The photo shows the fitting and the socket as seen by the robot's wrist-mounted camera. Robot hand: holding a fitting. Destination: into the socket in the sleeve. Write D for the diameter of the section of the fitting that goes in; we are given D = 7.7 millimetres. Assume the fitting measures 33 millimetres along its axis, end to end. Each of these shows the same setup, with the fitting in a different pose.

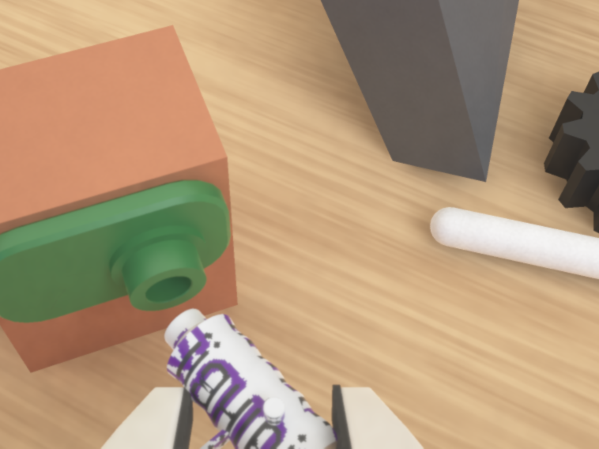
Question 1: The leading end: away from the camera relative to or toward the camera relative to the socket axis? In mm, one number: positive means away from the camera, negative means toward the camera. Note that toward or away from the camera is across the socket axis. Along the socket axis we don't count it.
-3.9
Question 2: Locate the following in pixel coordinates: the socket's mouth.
[168, 290]
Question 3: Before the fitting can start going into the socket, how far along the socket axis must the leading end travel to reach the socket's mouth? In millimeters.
9.2 mm

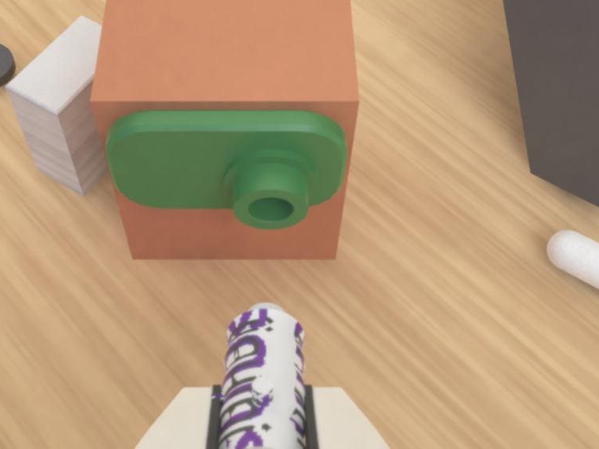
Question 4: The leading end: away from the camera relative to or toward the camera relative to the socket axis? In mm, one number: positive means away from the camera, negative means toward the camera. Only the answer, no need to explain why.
3.9
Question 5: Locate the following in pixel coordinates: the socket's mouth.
[270, 210]
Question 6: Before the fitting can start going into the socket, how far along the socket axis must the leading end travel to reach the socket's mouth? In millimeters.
20.7 mm

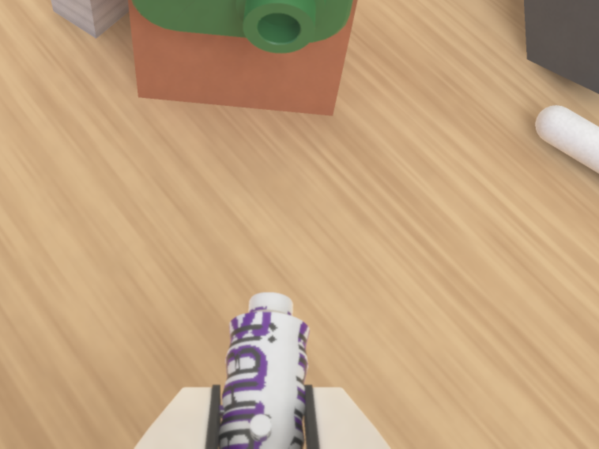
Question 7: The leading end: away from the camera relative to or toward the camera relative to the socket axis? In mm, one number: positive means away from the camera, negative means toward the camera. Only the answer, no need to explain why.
10.8
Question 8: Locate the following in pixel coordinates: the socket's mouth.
[278, 29]
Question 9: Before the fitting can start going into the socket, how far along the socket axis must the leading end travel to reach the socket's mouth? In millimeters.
55.1 mm

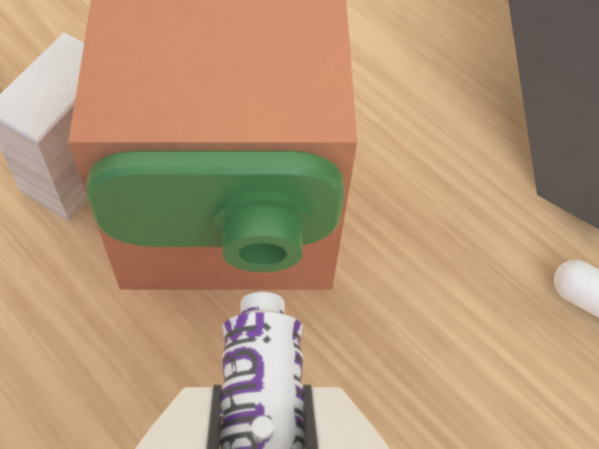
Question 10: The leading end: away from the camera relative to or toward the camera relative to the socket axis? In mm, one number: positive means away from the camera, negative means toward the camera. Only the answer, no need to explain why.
0.0
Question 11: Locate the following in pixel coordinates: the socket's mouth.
[262, 254]
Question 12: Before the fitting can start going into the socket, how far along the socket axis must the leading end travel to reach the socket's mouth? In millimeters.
9.0 mm
